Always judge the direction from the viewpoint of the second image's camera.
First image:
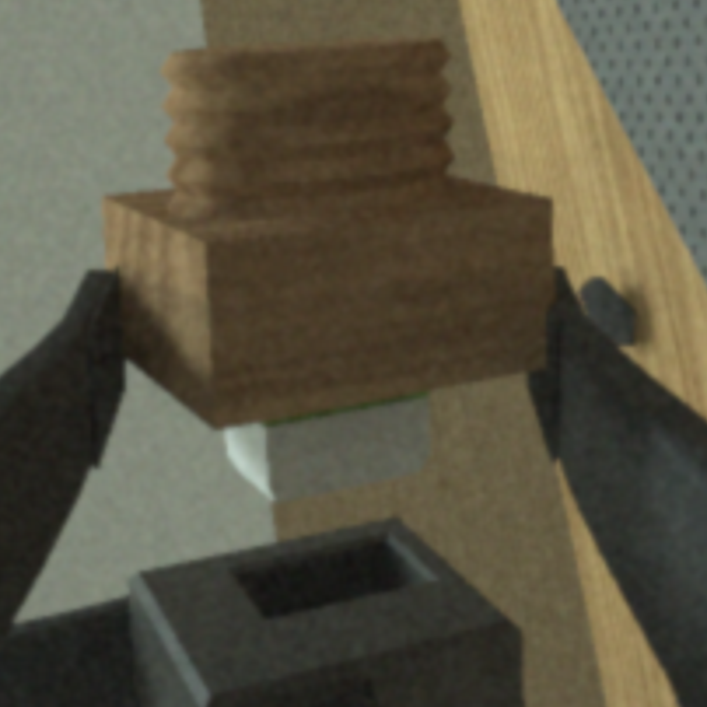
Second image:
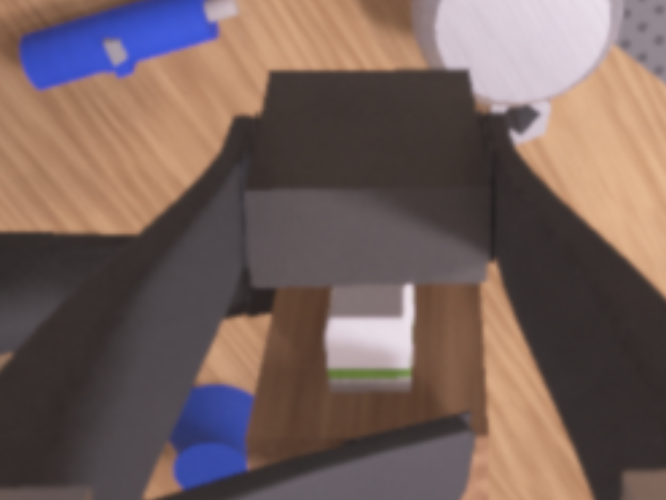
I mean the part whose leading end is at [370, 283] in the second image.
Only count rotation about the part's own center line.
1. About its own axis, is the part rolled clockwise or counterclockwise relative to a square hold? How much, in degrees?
24.3° clockwise
